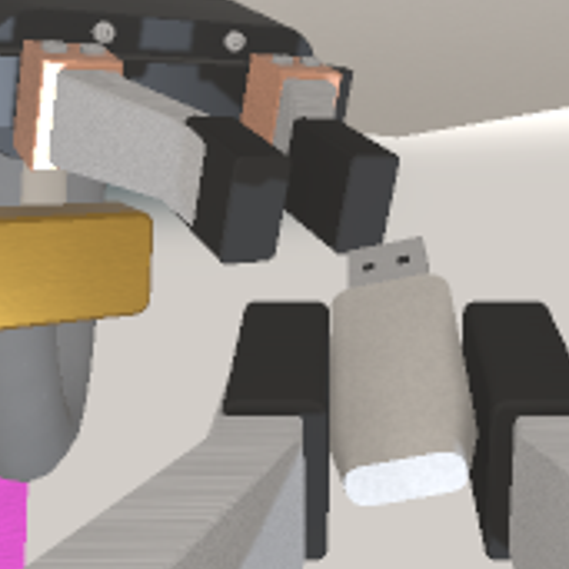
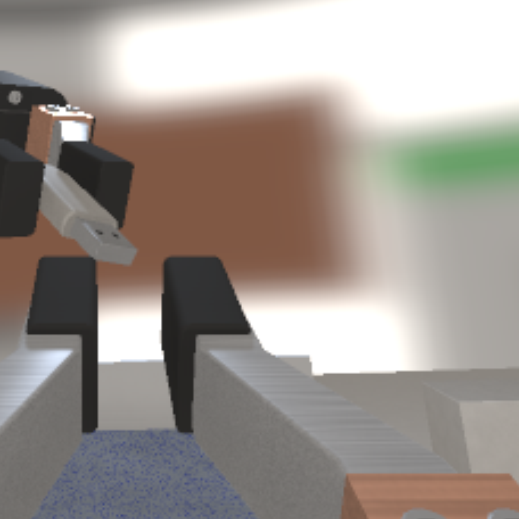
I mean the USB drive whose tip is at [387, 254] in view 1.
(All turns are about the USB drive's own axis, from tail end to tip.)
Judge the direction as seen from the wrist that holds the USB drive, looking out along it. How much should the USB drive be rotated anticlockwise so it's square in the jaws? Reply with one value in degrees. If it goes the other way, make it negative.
-14
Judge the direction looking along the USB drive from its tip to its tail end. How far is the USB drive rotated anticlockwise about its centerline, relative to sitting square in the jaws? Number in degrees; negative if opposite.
-14
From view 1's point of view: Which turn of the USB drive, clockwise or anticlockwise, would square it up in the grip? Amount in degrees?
clockwise, 14°
